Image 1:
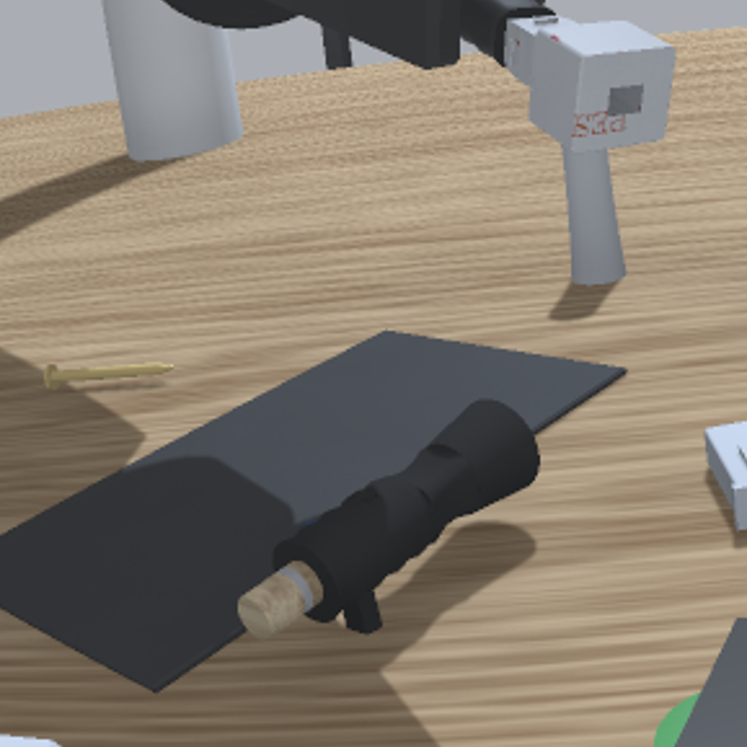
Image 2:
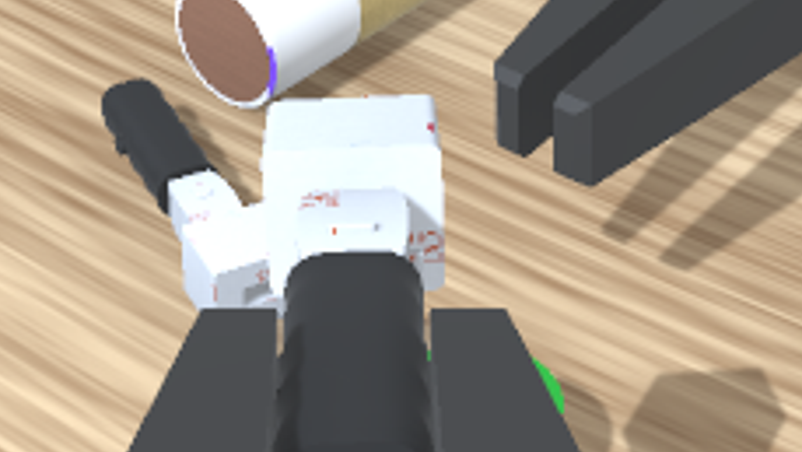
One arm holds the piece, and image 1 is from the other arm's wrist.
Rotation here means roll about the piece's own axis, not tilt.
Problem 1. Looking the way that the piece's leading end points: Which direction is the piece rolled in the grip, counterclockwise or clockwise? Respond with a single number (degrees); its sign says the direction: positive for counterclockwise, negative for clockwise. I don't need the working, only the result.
2.8
